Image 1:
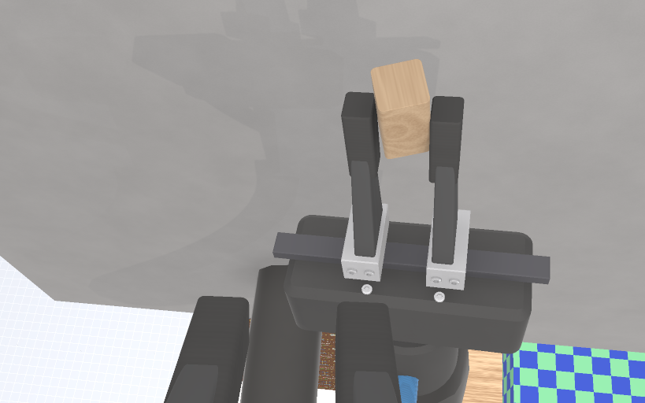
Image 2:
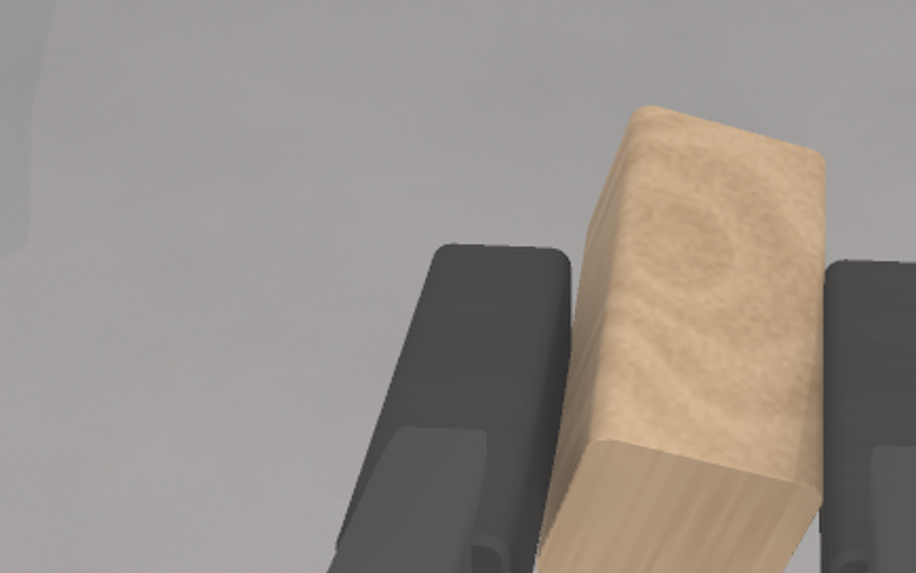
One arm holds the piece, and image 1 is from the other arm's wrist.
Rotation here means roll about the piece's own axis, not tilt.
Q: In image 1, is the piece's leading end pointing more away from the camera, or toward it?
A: toward
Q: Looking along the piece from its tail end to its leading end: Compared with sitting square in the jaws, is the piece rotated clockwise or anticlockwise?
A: clockwise
